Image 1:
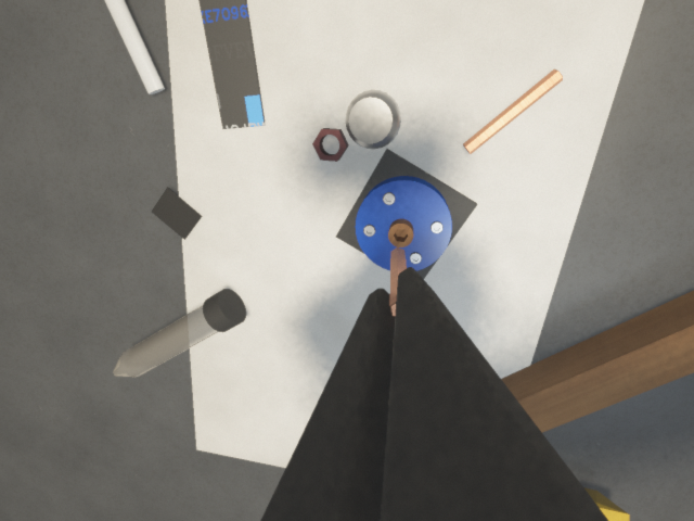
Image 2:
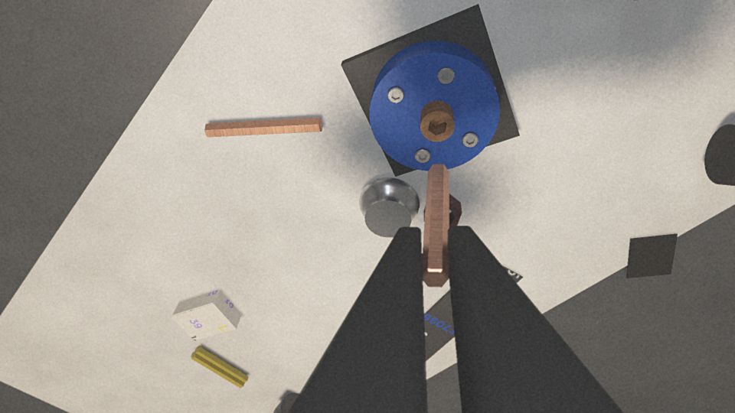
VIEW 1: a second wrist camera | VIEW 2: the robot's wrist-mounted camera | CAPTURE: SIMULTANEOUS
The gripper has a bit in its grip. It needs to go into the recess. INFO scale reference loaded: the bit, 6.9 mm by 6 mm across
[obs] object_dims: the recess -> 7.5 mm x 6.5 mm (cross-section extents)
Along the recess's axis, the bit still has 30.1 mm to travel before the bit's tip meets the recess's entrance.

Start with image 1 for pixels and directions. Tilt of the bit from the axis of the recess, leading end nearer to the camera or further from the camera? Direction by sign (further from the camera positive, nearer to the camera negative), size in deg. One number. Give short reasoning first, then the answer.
Leading end at (398, 254)
20 mm back along its center line: (398, 271)
If it were straight, that would be at (396, 271)
The difference has a component of 0.5 px nearer to the camera
At about 2.38 px/mm, that's 0.5 / 2.38 = 0.2 mm
Its tail end leans asin(0.2 / 20) = 1° that way, so its leading end points further from the camera
So: 1

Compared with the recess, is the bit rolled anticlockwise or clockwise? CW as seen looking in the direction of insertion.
Clockwise

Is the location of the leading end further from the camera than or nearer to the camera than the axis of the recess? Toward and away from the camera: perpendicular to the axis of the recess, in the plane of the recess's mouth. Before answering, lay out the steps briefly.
Image 1: leading end at (398, 254), recess at (400, 235)
Image 2: leading end at (438, 171), recess at (437, 126)
Let g be the gap along the axis, d the offset away from image 1's camera, and s the offset to the right in image 1
s ≈ -0.2 mm
In image 1 it looks 8.1 mm out along the axis: 0.3 g + 0.95 d = 8.1
In image 2 it looks 14.5 mm out along the axis: 0.46 g - 0.6 d - 0.66 s = 14.5
Solving: g = 30.0 mm, d = -0.9 mm
So: Nearer
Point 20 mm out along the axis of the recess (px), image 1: (399, 248)
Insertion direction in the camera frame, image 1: [0.15, -0.36, 0.92]
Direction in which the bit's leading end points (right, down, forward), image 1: [0.10, -0.35, 0.93]
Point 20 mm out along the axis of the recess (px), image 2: (439, 153)
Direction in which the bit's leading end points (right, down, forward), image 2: [0.13, -0.57, 0.81]
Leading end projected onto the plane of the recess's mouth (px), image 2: (436, 128)
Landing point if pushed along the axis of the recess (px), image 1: (400, 233)
